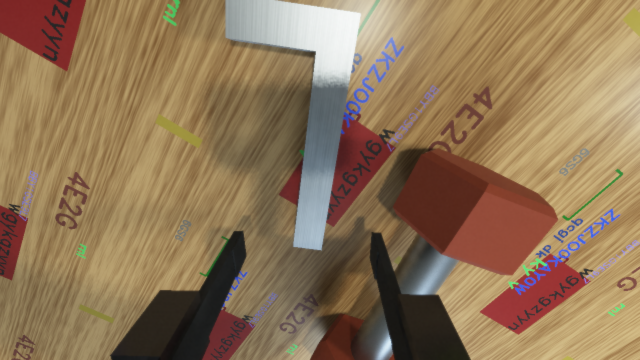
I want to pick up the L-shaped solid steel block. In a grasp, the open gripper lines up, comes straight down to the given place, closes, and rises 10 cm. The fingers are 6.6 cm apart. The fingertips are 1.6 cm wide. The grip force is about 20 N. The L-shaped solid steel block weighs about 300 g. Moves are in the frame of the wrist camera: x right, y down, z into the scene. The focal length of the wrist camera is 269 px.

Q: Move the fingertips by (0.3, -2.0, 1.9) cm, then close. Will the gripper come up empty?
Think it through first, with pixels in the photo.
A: Open fingertips: (258, 203) and (369, 204)
Their height above the table: 0.8 cm
Way in: clear.
The fingers overlap it by 0.5 cm from their tips.
Width at the pads: 1.9 cm
Once gripped, the pads press on it head-on.
Weight: about 300 g
Center of mass: (311, 119), 5.0 cm horizontally from the middle of where it's gripped
The pads can hold that.
Answer: No

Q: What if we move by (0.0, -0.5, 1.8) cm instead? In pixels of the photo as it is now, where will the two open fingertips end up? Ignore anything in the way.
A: (253, 228) and (364, 229)

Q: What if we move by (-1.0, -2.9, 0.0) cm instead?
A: (225, 189) and (350, 190)

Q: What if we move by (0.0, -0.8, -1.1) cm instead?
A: (238, 233) and (374, 234)

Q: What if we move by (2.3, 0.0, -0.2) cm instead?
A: (287, 244) and (415, 246)

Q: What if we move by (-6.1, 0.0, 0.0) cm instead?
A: (129, 243) and (253, 244)
